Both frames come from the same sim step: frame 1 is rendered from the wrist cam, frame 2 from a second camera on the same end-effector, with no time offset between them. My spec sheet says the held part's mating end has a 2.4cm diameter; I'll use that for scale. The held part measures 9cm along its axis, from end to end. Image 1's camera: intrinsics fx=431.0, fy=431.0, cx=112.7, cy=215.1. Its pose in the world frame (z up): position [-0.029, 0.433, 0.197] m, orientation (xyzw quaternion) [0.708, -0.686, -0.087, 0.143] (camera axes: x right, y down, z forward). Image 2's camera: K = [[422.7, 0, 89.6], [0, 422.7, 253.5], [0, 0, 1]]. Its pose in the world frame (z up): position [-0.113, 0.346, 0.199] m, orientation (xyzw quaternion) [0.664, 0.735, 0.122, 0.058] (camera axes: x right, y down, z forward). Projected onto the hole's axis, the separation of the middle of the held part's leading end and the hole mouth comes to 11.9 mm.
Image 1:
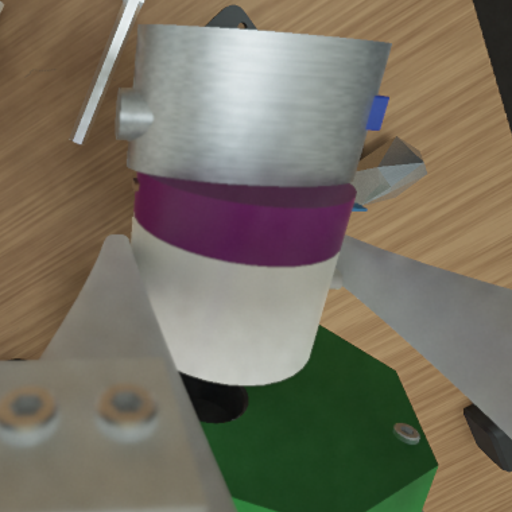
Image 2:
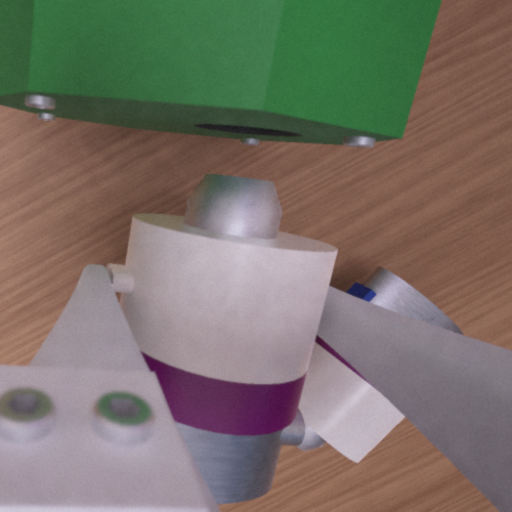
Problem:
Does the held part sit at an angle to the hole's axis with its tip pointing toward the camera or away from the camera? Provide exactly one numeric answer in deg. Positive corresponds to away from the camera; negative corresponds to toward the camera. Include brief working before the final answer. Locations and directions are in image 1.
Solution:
If it were straight, the held part would be seen about 55° from end-on
It's seen about 52° from end-on
Its rear end leans 55 - 52 = 3° toward the camera, so its tip points away from the camera
Answer: 3
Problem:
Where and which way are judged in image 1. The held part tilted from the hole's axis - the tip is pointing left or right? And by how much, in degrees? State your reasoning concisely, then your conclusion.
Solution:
Tip at (207, 358)
50 mm back along its center line: (235, 201)
If it were straight, that would be at (228, 198)
The difference has a component of 7.8 px right
At about 3.99 px/mm, that's 7.8 / 3.99 = 2.0 mm
Its rear end leans asin(2.0 / 50) = 2° that way, so its tip points left
Answer: left, 2°
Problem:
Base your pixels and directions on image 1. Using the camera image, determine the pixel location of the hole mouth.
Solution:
(204, 390)
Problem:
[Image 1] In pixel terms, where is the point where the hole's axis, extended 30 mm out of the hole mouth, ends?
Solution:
(215, 304)
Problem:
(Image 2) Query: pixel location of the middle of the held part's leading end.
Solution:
(239, 177)
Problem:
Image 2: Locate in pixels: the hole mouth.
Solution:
(245, 130)
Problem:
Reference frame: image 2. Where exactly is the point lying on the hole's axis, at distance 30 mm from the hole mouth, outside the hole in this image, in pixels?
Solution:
(223, 244)
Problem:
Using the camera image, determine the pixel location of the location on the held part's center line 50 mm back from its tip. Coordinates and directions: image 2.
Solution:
(204, 354)
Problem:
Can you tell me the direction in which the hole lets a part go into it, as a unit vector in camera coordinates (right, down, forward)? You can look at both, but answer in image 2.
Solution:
[0.11, -0.96, -0.25]
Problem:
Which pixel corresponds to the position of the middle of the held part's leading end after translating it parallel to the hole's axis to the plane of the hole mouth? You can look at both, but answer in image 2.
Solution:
(248, 130)
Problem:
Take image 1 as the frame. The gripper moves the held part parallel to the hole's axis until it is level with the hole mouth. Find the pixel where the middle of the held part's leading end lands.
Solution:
(202, 390)
